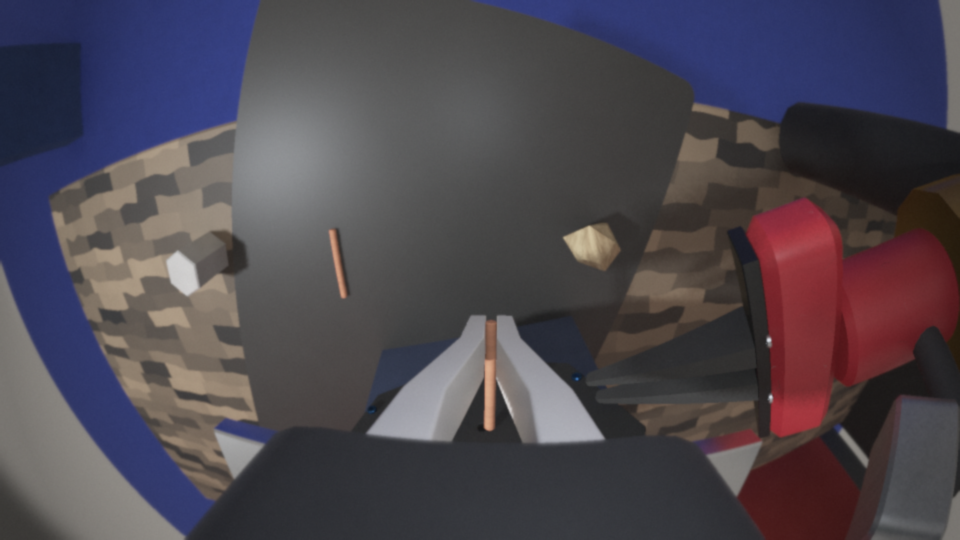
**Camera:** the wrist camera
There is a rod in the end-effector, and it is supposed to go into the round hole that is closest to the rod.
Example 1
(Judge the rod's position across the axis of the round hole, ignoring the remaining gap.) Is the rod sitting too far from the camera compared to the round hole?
No
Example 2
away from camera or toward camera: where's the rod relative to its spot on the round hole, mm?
toward camera, 2 mm
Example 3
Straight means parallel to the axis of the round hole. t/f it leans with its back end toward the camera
false
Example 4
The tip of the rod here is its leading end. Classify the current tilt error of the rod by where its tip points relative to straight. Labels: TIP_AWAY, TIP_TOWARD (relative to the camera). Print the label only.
TIP_TOWARD
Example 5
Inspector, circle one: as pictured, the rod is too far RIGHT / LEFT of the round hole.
Right
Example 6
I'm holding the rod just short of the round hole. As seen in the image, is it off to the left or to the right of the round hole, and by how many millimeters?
To the right, 3 mm
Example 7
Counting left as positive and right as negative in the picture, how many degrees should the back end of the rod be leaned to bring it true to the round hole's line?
13°
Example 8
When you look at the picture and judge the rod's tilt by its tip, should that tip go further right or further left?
The tip should go further right.
